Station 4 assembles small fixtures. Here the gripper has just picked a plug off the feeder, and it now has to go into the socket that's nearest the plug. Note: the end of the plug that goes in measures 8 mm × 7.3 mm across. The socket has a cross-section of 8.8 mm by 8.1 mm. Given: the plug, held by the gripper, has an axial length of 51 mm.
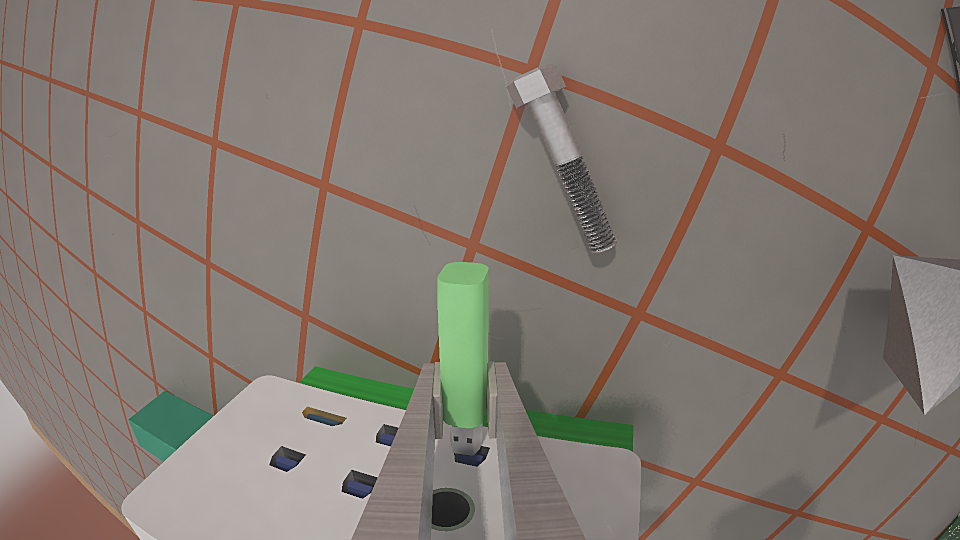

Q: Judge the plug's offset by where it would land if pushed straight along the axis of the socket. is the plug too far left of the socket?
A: yes
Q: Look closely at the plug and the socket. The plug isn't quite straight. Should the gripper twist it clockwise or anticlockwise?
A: clockwise
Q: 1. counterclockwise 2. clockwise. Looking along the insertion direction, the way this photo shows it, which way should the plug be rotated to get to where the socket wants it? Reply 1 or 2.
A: 2
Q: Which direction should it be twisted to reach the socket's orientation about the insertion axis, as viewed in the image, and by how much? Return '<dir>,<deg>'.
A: clockwise,6
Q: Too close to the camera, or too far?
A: Too far.
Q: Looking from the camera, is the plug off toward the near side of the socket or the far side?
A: Far side
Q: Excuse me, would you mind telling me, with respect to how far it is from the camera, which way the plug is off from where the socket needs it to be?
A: Too far from the camera
